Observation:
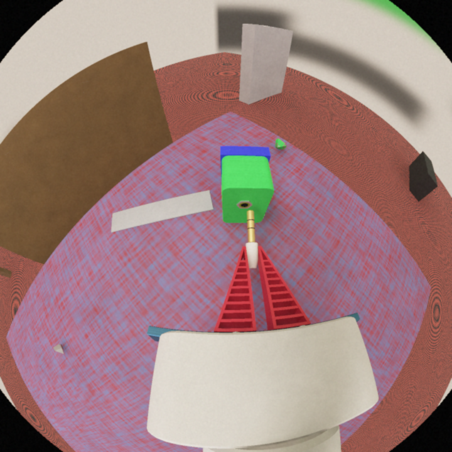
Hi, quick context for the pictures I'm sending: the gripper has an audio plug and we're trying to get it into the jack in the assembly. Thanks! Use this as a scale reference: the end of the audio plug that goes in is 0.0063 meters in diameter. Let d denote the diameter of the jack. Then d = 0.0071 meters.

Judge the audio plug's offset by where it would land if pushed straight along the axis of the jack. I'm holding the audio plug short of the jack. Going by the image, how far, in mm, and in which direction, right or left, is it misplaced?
4.7 mm, right
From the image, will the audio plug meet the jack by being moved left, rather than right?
Yes
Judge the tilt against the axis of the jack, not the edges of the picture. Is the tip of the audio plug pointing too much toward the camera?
Yes
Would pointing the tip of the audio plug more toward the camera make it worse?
Yes
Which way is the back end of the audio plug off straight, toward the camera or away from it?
Away from the camera, by 5°.
